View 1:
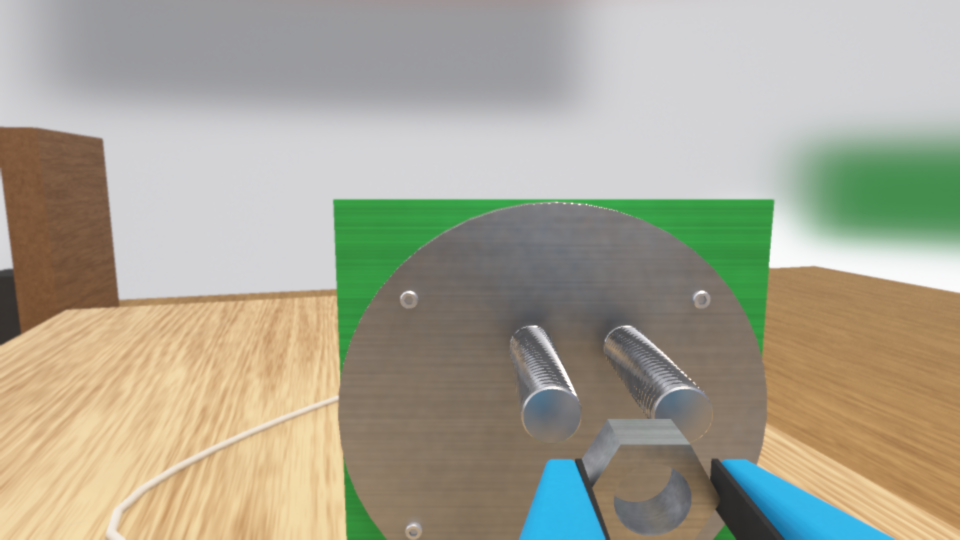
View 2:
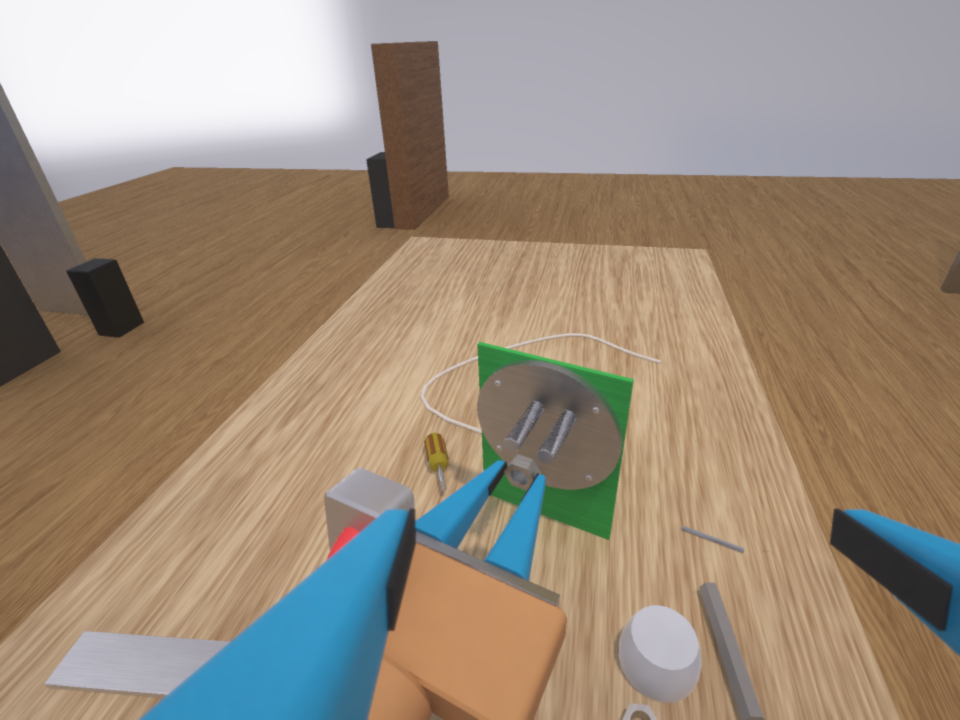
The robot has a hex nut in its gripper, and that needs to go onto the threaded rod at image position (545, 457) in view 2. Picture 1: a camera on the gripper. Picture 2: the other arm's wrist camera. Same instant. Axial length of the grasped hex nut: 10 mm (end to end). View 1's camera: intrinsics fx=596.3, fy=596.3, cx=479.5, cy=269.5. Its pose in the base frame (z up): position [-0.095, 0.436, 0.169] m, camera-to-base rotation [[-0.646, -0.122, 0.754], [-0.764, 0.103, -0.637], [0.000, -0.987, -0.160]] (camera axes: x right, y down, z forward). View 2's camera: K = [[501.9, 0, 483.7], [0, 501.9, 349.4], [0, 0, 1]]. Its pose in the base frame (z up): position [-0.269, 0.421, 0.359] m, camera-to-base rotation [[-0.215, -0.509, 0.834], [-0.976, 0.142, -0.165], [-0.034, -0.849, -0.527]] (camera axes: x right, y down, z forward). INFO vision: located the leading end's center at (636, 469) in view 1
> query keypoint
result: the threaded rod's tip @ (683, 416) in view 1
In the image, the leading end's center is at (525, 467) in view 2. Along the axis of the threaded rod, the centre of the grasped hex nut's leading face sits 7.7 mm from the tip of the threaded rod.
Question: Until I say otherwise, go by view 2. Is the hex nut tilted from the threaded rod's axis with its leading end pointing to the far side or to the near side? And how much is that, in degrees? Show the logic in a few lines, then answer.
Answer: If it were straight, the hex nut would be seen about 49° from end-on
It's seen about 49° from end-on
Its back end leans 49 - 49 = 0°
=> 0°

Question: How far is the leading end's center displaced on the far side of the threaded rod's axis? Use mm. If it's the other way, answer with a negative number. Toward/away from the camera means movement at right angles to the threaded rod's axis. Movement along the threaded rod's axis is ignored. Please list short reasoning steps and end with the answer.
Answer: View 2: leading end at (525, 467), threaded rod at (545, 457)
View 1: leading end at (636, 469), threaded rod at (683, 416)
Let g be the gap along the axis, d the offset away from view 2's camera, and s the offset to the right in view 2
s ≈ -7.5 mm
In view 2 it looks 12.5 mm out along the axis: 0.74 g + 0.68 d + 0.01 s = 12.5
In view 1 it looks -12.5 mm across the axis (right is positive): -0.88 d + 0.48 s = -12.5
Solving: g = 7.7 mm, d = 10.1 mm
=> +10.1
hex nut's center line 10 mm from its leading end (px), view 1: (652, 499)
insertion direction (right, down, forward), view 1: [0.00, -0.16, 0.99]
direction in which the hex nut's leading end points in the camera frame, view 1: [0.00, -0.16, 0.99]
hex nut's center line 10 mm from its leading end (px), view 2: (519, 477)
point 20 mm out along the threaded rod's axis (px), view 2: (533, 477)
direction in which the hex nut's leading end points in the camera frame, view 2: [0.47, -0.48, 0.74]
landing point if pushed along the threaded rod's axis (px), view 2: (530, 459)
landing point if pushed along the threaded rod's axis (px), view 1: (625, 449)

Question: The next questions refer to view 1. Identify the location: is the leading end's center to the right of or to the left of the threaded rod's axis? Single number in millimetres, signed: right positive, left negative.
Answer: -10.6

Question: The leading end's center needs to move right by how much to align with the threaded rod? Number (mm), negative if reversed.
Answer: +10.6
